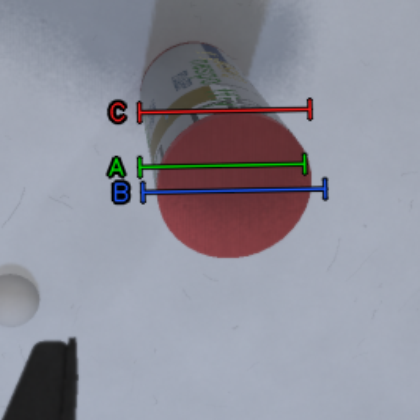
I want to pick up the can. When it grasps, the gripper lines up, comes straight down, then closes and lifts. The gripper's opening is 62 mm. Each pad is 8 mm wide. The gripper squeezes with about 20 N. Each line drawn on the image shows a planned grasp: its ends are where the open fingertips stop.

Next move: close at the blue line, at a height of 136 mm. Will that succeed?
No
